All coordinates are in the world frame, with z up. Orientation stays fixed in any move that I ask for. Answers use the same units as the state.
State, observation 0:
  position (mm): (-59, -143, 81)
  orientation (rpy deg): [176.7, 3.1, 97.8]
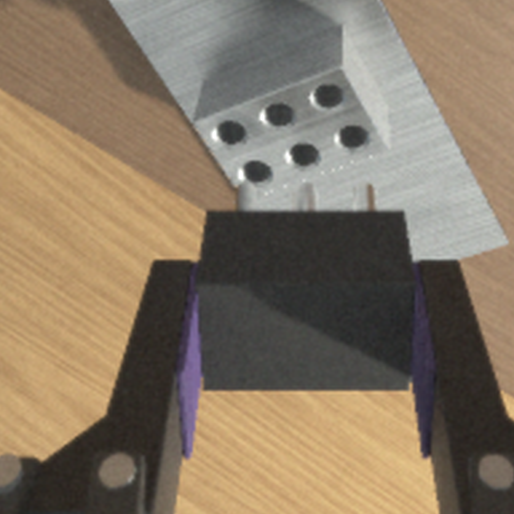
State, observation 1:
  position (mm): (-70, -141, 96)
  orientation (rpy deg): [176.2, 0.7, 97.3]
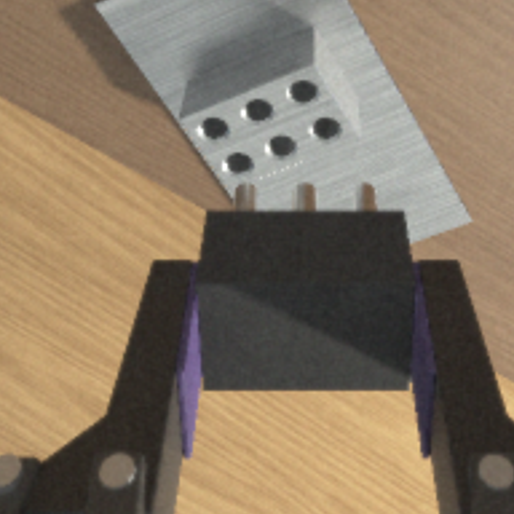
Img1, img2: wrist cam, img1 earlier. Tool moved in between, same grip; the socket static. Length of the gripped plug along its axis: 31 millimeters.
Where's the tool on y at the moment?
-141
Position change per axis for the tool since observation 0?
(-11, 2, 15)
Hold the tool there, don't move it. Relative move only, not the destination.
(0, 0, 0)
